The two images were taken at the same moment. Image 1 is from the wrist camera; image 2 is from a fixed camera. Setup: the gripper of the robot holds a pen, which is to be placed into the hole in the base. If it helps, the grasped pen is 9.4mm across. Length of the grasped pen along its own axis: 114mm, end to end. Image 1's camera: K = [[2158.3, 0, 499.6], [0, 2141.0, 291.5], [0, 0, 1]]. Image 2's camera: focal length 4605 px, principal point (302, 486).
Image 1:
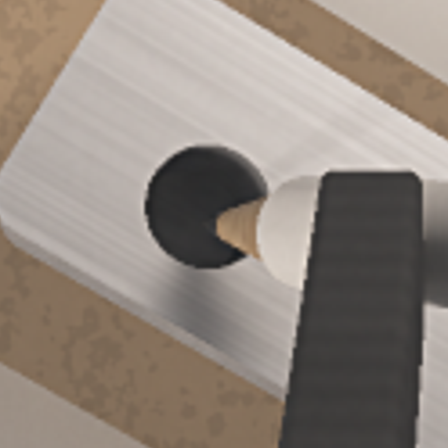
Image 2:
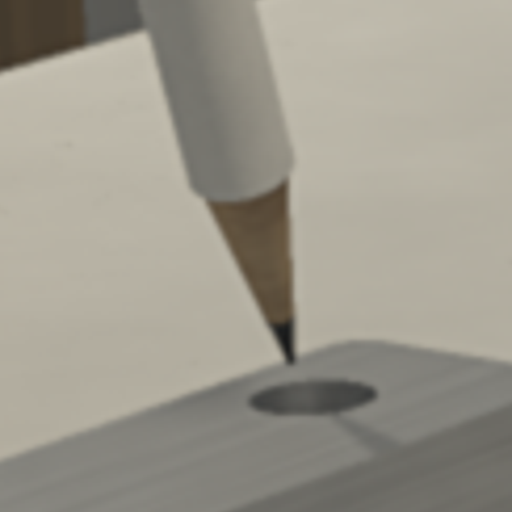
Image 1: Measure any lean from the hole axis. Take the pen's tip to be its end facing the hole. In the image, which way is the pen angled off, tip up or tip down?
Tip up
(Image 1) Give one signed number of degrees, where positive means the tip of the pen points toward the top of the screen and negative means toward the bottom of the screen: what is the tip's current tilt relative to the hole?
5
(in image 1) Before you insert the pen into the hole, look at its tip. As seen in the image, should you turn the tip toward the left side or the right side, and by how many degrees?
The right side, 20 degrees
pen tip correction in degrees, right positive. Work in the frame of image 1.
20
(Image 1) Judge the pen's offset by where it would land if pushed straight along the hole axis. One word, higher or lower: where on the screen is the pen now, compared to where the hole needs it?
lower
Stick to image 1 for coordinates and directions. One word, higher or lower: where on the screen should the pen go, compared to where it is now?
higher
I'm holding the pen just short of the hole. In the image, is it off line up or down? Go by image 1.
down
